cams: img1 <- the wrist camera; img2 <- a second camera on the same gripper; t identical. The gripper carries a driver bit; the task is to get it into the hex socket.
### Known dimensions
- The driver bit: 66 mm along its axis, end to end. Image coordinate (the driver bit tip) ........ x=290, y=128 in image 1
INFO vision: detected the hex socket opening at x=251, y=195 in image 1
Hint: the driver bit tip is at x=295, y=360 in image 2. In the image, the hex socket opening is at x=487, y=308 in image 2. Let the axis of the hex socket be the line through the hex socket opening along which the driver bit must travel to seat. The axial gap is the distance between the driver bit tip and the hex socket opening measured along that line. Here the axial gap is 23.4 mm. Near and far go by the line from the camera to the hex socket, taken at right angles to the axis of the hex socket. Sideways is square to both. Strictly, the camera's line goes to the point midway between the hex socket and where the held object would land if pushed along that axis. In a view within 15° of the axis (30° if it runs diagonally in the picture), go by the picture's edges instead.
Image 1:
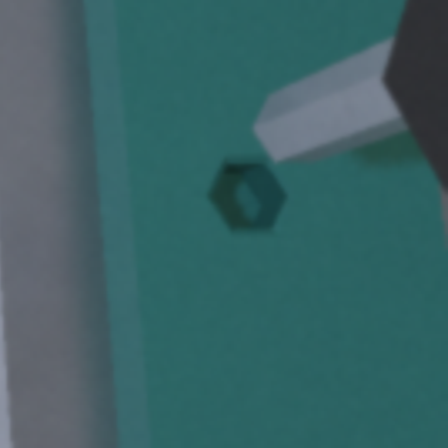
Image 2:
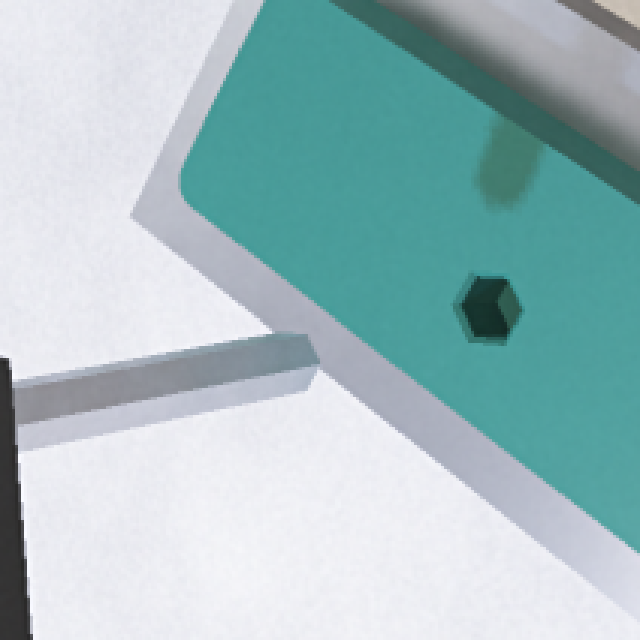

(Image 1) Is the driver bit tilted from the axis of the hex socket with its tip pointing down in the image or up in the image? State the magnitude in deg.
Up, 1 degree
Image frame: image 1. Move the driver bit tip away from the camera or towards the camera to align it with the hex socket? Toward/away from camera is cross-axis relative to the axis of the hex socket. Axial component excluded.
Away
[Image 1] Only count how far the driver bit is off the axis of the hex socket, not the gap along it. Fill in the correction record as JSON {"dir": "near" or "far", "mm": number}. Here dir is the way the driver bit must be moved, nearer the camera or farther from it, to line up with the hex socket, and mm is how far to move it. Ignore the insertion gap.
{"dir": "far", "mm": 4.2}
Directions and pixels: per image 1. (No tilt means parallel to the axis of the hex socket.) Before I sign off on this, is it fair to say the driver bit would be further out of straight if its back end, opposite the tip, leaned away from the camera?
No
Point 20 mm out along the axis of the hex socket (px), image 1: x=346, y=160
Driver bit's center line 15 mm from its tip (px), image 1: x=363, y=99
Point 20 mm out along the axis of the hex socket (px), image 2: x=361, y=320
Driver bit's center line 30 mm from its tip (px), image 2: x=64, y=406
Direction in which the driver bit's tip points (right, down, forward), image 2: [0.75, -0.11, 0.66]
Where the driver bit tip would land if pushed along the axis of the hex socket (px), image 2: x=445, y=343
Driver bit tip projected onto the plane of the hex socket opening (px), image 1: x=187, y=173
